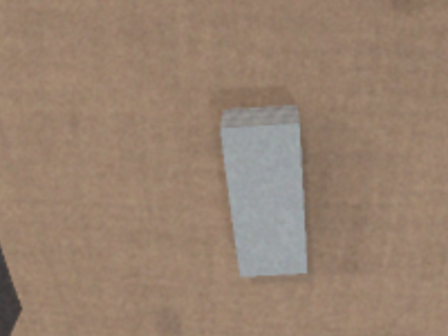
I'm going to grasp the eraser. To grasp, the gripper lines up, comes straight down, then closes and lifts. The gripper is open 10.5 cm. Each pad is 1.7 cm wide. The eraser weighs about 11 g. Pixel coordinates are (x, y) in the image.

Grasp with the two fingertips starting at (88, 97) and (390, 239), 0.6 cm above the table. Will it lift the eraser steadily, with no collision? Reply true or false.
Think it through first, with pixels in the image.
Way in: clear.
The fingers overlap it by 0.6 cm from their tips.
Width at the pads: 3.3 cm
Once gripped, the pads press on it head-on.
Weight: about 11 g
Center of mass: (267, 196), 0.4 cm horizontally from the middle of where it's gripped
The pads can hold that.
Answer: true
